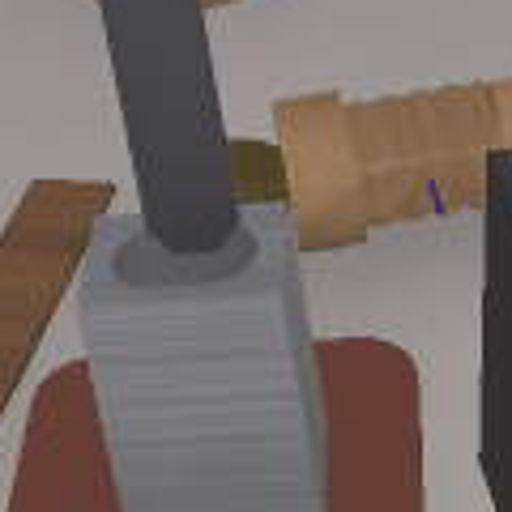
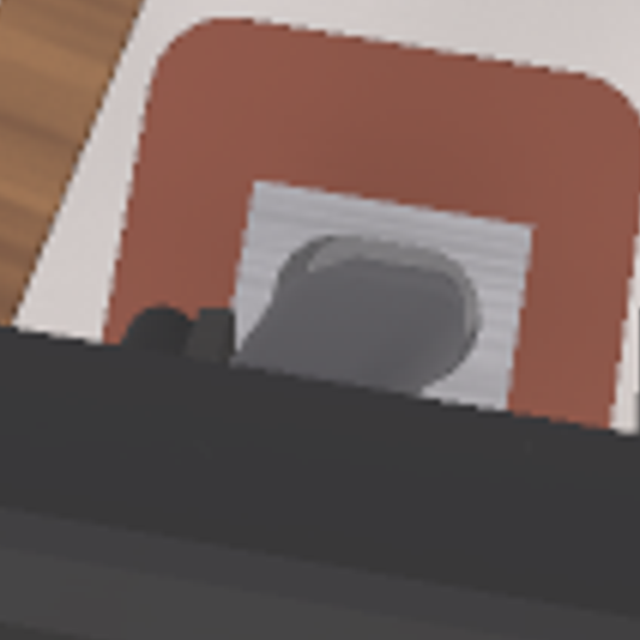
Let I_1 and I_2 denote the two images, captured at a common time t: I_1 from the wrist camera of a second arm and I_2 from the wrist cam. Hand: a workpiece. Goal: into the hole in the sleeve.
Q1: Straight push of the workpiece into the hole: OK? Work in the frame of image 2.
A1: Yes. It's lined up and straight, so push it straight in.

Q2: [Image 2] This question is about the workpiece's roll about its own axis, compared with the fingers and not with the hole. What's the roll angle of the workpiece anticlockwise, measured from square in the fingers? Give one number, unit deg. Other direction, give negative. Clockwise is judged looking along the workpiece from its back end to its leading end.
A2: -9
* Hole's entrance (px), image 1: (184, 254)
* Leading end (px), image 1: (197, 245)
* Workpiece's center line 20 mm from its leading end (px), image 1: (174, 125)
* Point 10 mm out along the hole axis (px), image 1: (171, 195)
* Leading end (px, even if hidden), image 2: (396, 295)
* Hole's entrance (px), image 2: (376, 309)
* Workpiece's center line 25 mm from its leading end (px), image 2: (386, 305)
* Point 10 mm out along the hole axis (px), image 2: (370, 313)
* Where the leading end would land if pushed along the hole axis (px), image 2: (396, 295)
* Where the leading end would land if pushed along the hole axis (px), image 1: (197, 246)

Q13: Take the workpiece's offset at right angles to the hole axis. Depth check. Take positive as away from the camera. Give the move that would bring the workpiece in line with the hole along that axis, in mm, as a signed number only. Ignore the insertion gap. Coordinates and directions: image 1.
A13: -1.3
